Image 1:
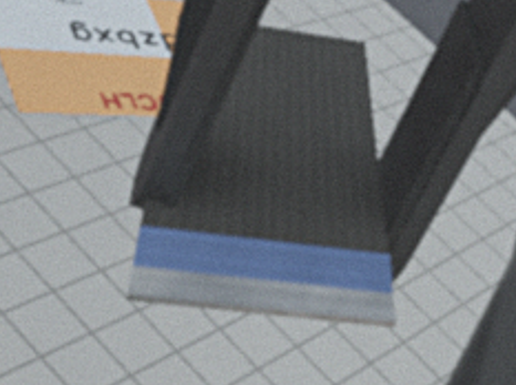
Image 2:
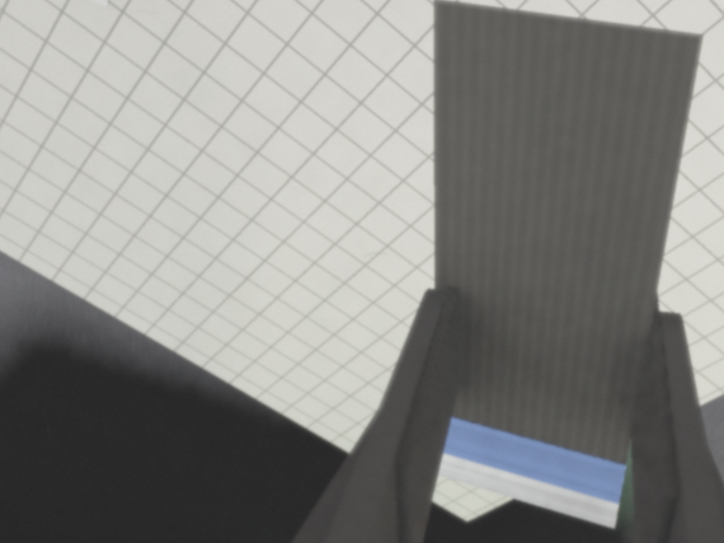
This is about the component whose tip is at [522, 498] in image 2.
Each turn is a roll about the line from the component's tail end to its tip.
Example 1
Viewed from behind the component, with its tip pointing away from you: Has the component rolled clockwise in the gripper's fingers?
Yes
